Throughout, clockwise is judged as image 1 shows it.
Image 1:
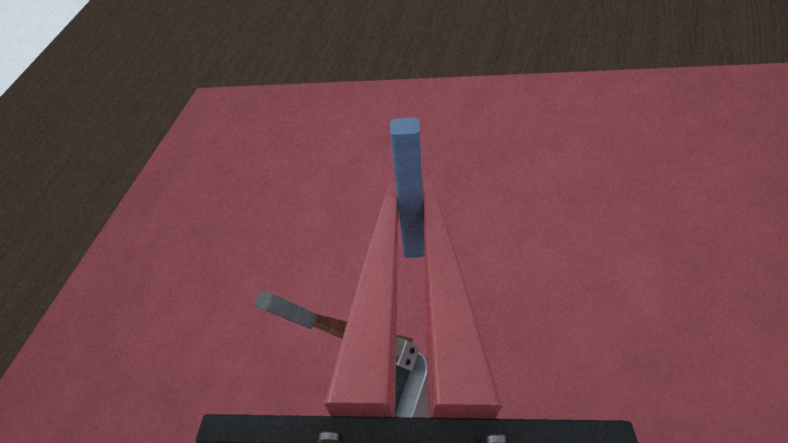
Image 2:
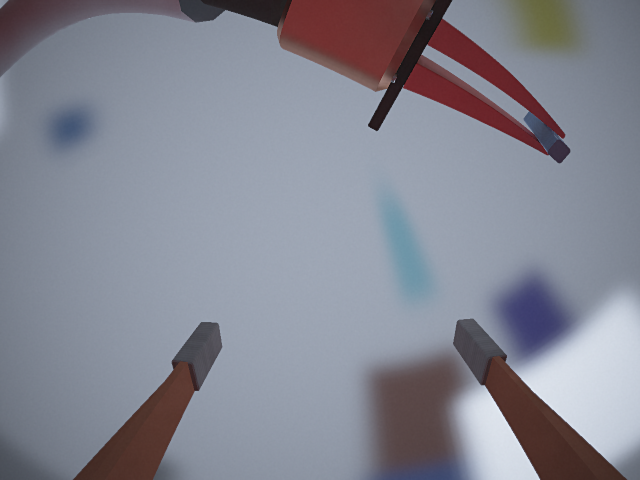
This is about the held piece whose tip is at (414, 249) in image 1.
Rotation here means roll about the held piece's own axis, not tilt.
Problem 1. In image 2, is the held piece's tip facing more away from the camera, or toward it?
Toward
